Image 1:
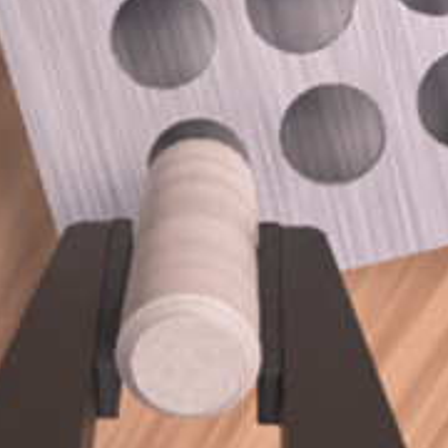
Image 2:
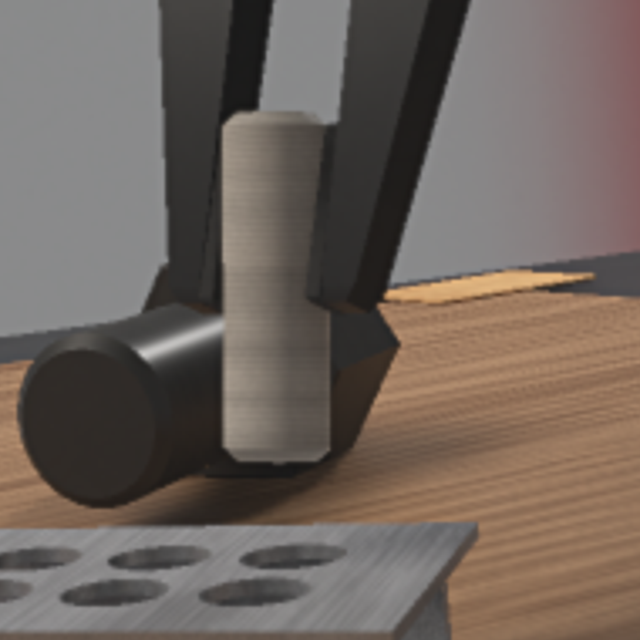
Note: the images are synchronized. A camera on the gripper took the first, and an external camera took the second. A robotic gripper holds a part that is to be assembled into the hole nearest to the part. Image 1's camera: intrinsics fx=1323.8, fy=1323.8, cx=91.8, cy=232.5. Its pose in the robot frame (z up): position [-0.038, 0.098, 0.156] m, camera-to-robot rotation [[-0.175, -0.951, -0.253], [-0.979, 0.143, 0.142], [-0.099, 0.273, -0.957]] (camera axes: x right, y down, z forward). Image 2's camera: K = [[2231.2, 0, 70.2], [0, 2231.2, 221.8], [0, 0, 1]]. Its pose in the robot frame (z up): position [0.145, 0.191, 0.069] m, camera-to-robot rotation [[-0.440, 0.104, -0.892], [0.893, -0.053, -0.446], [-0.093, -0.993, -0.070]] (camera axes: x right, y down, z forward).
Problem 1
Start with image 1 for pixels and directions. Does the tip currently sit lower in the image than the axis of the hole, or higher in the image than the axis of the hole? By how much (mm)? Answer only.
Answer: 0.7 mm higher
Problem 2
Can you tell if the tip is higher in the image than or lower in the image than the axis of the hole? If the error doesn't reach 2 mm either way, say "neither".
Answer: neither
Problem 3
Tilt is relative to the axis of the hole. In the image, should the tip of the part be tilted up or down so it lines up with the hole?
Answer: down
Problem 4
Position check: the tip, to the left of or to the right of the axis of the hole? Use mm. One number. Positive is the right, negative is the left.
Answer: 0.4
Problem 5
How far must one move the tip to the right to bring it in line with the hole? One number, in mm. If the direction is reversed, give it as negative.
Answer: -0.4
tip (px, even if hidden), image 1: (199, 185)
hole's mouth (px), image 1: (198, 169)
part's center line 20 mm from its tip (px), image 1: (193, 273)
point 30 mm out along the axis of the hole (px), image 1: (190, 247)
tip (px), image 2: (277, 459)
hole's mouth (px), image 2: (292, 556)
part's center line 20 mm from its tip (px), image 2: (276, 267)
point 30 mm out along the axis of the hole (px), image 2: (267, 272)
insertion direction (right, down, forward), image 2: [0.09, 0.99, 0.07]
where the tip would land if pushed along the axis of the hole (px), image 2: (286, 557)
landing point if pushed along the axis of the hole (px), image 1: (201, 162)
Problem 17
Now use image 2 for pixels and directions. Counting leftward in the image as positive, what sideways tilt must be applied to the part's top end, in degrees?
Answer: 5°
